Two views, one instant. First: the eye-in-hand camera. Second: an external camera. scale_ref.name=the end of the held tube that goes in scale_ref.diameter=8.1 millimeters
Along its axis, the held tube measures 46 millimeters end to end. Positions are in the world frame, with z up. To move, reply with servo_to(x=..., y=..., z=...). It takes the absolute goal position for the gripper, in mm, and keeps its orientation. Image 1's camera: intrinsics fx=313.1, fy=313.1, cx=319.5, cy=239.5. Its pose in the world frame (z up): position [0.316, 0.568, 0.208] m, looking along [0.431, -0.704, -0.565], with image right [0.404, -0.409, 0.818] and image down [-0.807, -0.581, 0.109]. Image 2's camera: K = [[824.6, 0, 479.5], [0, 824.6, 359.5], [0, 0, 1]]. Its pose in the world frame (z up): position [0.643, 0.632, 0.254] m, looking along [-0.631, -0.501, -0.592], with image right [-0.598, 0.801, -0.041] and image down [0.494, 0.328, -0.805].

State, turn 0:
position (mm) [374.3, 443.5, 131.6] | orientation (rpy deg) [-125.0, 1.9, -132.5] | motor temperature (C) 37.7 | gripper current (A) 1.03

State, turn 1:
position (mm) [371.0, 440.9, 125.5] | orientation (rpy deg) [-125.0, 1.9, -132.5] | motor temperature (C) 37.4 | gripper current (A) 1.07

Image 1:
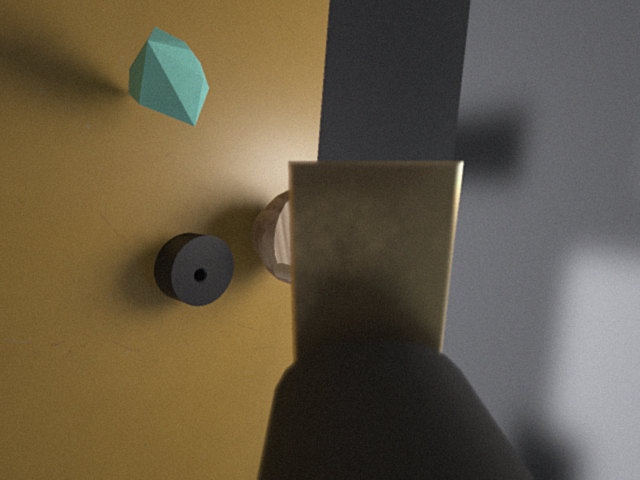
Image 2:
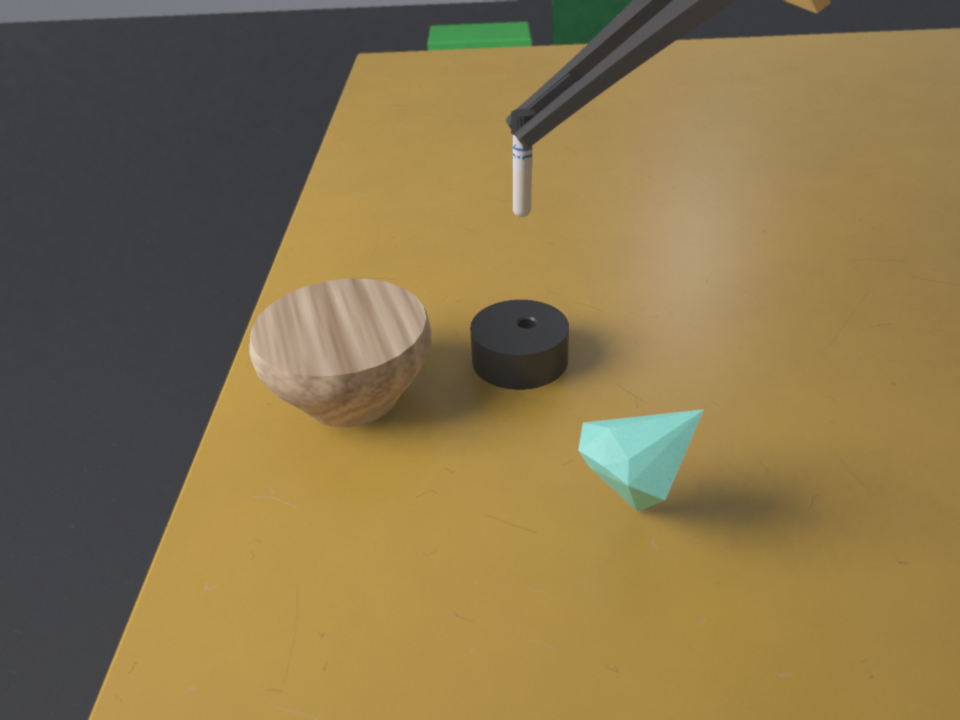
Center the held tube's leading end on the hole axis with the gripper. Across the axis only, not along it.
servo_to(x=357.2, y=433.6, z=125.5)
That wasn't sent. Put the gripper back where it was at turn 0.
servo_to(x=374.3, y=443.5, z=131.6)
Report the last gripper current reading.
1.07 A
